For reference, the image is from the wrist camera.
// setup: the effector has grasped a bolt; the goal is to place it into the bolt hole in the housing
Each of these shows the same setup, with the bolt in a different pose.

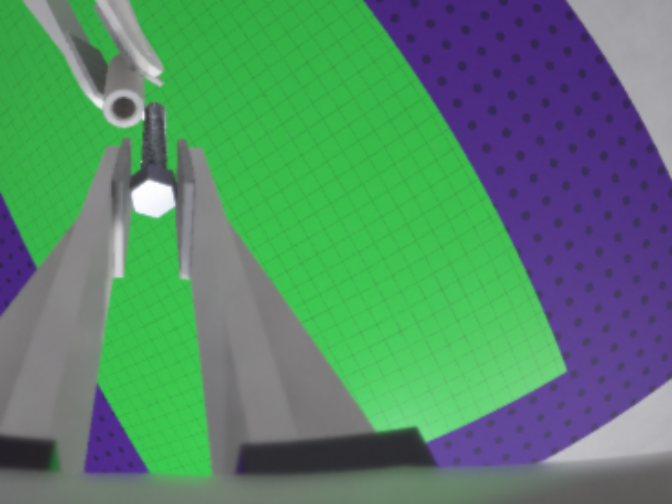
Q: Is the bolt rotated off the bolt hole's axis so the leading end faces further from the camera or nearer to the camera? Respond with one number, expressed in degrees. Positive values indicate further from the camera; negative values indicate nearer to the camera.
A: -2
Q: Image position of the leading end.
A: (155, 111)

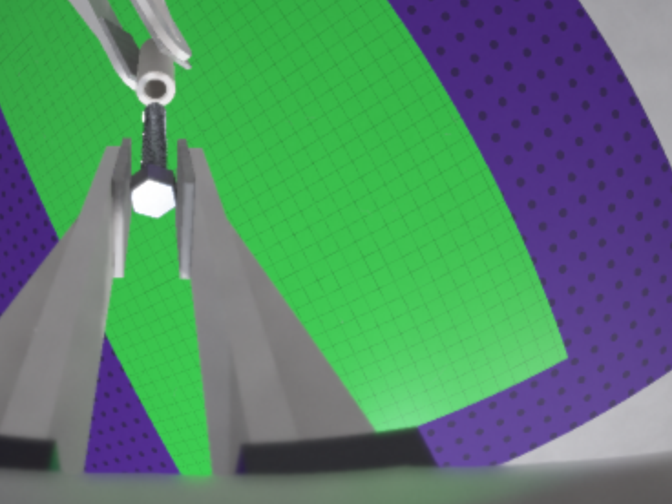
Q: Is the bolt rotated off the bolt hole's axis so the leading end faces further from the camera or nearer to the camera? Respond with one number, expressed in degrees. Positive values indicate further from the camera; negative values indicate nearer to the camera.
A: 0
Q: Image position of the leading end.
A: (155, 111)

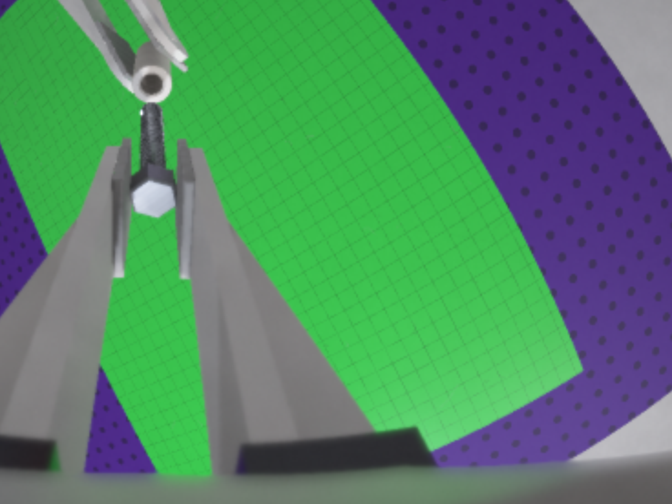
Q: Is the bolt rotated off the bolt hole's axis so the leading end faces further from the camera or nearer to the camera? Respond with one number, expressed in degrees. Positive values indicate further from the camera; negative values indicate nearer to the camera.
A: -6
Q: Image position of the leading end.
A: (151, 111)

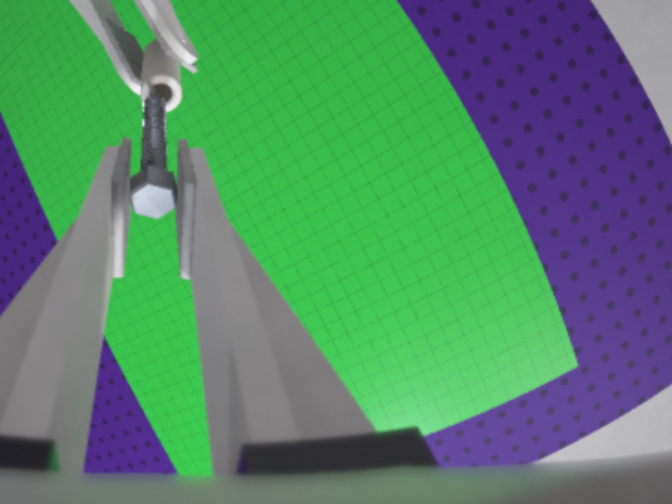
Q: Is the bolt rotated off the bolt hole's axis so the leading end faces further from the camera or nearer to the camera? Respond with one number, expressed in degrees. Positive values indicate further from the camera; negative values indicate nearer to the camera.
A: -4
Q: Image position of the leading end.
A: (154, 103)

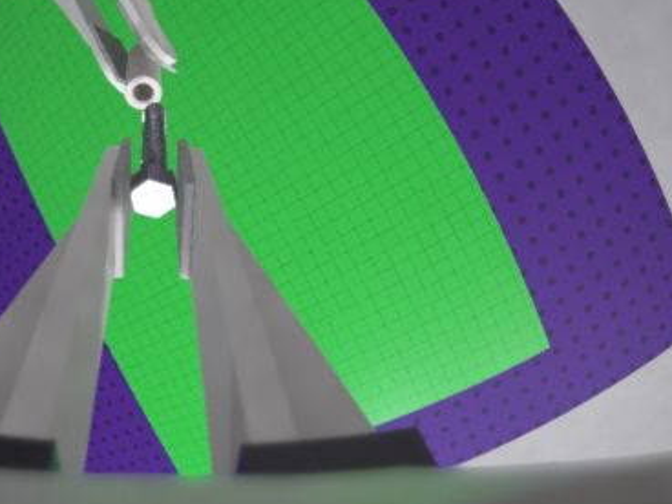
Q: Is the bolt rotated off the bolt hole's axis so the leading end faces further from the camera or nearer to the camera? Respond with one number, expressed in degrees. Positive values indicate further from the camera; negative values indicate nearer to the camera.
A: 0
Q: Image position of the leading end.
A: (155, 111)

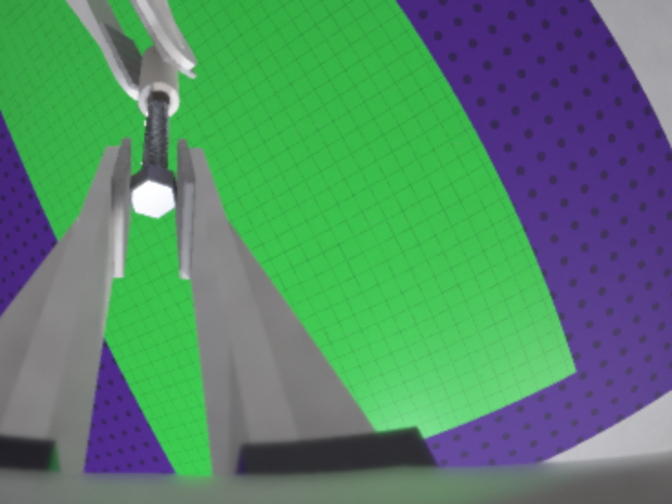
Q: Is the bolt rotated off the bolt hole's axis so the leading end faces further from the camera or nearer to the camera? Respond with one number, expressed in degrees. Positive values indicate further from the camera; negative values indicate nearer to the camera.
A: -1
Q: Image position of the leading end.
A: (158, 109)

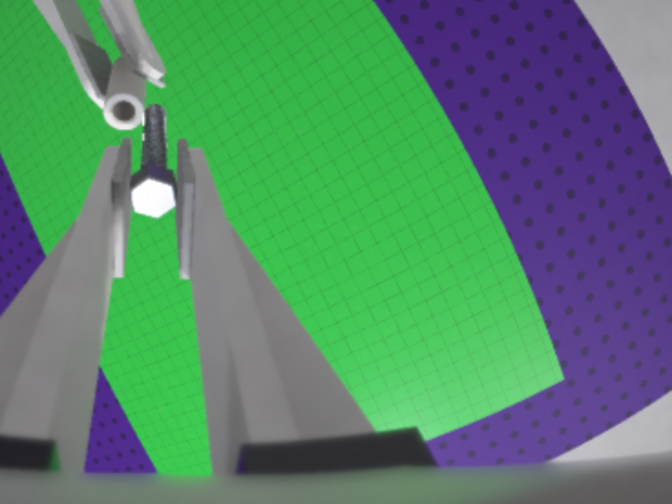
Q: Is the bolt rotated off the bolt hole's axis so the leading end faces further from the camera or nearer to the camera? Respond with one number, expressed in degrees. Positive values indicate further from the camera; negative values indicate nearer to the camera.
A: 1
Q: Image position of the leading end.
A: (155, 113)

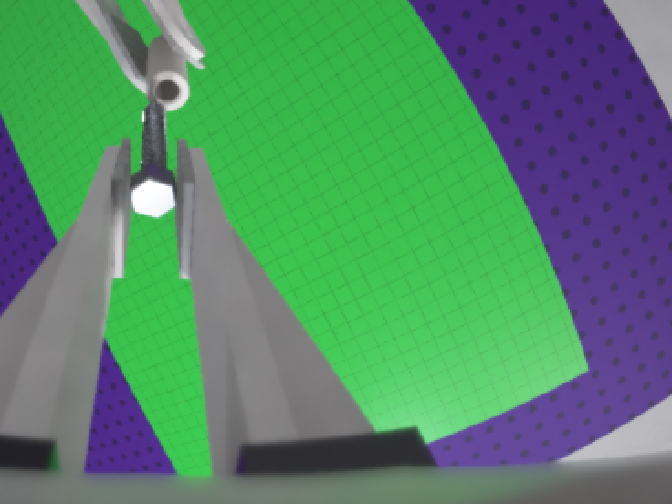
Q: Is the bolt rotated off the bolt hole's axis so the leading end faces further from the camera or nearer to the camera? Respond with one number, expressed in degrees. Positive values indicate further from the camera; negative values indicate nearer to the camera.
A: 0
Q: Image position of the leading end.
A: (155, 111)
